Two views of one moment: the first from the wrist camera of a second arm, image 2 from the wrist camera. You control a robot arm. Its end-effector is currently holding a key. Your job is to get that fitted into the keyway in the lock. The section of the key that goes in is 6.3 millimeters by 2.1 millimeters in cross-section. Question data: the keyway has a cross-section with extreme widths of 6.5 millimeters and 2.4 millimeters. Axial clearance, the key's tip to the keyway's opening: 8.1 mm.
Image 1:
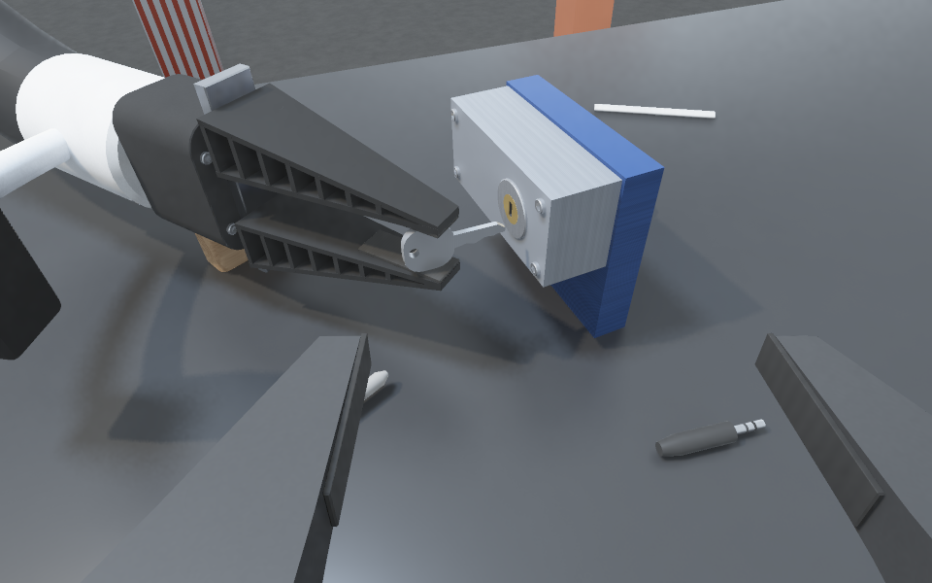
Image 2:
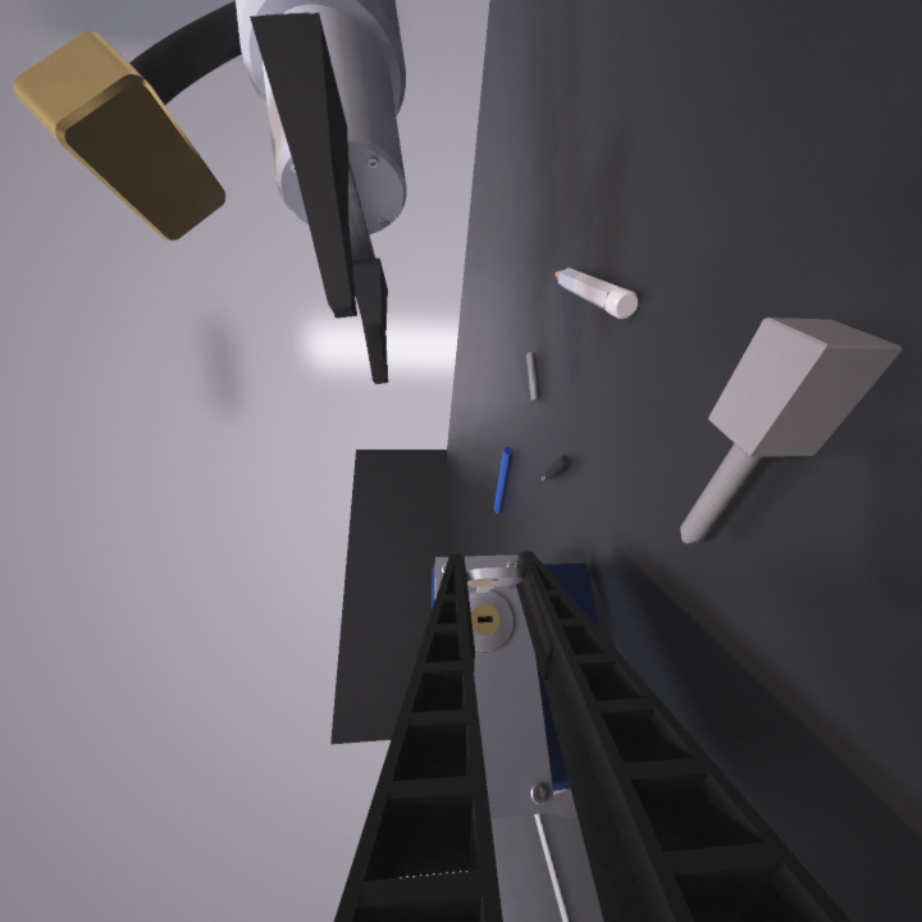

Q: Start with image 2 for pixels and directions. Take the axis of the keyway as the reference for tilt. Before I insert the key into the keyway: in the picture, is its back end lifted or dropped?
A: Dropped

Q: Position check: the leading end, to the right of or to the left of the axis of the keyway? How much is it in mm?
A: Left, 1 mm

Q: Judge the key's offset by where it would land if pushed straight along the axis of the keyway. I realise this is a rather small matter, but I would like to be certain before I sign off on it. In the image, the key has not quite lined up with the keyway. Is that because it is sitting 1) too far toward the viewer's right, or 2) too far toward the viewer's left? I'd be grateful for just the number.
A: 2

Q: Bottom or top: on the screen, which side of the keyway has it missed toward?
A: top

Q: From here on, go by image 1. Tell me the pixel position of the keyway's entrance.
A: (510, 209)

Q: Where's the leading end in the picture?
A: (503, 227)

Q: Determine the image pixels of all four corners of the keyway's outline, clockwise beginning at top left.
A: (509, 200), (512, 204), (511, 217), (508, 214)

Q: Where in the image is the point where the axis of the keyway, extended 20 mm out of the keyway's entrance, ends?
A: (464, 222)

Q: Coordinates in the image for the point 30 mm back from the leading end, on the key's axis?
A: (428, 246)

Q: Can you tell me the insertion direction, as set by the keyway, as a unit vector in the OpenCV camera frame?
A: [0.92, -0.29, 0.28]

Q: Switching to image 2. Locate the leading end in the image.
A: (483, 590)

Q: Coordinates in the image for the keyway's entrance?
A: (485, 619)

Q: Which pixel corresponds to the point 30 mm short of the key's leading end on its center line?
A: (493, 577)

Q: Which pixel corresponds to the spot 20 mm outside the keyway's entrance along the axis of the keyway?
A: (492, 613)

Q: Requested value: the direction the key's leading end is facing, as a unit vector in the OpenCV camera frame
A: [-0.06, 0.46, 0.89]

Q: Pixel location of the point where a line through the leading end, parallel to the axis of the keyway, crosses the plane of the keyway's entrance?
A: (481, 593)

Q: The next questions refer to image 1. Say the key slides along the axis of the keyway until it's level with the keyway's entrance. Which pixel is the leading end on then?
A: (523, 222)
